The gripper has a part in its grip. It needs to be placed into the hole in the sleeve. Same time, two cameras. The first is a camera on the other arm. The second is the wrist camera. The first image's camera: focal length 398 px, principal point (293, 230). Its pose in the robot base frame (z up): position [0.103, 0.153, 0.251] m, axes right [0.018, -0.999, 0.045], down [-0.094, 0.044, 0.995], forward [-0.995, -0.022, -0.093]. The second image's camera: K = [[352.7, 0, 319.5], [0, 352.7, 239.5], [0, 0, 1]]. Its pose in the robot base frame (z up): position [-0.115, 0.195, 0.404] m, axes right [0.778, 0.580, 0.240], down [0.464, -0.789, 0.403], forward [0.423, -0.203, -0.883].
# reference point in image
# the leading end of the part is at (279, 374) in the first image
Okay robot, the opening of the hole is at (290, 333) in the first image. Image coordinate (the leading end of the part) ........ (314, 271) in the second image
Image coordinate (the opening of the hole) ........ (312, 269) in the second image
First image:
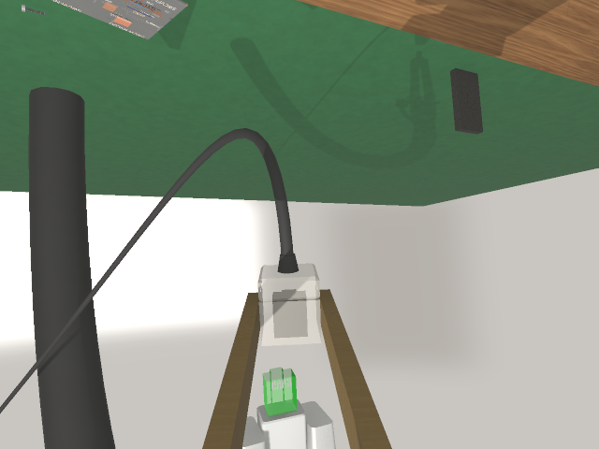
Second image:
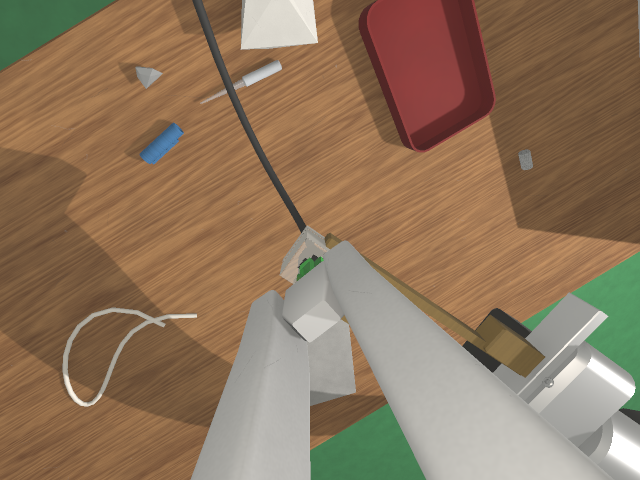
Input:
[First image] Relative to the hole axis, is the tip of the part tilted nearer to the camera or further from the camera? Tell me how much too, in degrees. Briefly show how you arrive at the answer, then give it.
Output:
Tip at (279, 374)
30 mm back along its center line: (282, 444)
If it were straight, that would be at (282, 444)
The difference has a component of 0.0 px further from the camera
At about 1.75 px/mm, that's 0.0 / 1.75 = 0.0 mm
Its back end leans asin(0.0 / 30) = 0° that way
Answer: 0 degrees
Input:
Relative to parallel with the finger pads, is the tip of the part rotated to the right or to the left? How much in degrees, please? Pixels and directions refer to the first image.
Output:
Left, 2 degrees
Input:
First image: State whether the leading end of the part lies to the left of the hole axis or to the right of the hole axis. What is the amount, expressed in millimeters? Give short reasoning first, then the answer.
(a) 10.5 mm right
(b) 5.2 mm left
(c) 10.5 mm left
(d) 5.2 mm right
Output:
Tip at (279, 374), hole at (290, 333)
Gap along the axis ≈ 17.9 mm
Pushed straight in, it lands at (276, 330)
Its miss has a component of 13.8 px to the left
Scale that way ≈ 2.67 px/mm
Offset = 13.8 / 2.67 = 5.2 mm
Answer: b
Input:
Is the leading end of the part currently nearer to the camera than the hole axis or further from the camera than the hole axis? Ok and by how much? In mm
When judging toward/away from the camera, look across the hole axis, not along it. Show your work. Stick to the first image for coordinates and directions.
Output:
The first image: tip at (279, 374), hole at (290, 333)
The second image: tip at (314, 271), hole at (312, 269)
Let g be the gap along the axis, d the offset away from the first image's camera, and s the offset to the right in the first image
s ≈ -5.2 mm
In the first image it looks 15.2 mm out along the axis: 0.91 g - 0.41 d - 0.01 s = 15.2
In the second image it looks 0.8 mm across the axis (right is positive): -0.8 d - 0.61 s = 0.8
Solving: g = 18.0 mm, d = 3.0 mm
Answer: Further, 3.0 mm
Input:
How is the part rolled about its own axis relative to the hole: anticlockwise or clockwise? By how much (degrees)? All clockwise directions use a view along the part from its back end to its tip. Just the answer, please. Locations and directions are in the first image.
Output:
Clockwise, 15 degrees
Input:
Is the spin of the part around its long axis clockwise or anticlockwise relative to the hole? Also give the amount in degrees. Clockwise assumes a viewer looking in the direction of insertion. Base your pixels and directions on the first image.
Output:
Clockwise, 15 degrees
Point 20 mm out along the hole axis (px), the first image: (293, 382)
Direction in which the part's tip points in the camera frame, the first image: [-0.04, -0.98, -0.17]
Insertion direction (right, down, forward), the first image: [-0.04, -0.98, -0.17]
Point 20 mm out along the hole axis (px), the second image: (312, 288)
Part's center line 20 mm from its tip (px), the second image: (315, 293)
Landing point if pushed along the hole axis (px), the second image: (313, 256)
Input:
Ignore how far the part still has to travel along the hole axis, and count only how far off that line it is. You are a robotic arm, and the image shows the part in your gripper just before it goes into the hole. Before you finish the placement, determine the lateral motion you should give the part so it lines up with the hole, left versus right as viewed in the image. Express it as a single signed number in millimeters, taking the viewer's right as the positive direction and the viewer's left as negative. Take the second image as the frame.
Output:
-0.8 mm
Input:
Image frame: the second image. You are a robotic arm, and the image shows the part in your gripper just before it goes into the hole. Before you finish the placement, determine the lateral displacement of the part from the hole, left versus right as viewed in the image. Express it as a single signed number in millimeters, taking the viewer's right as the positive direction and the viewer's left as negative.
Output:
+0.8 mm
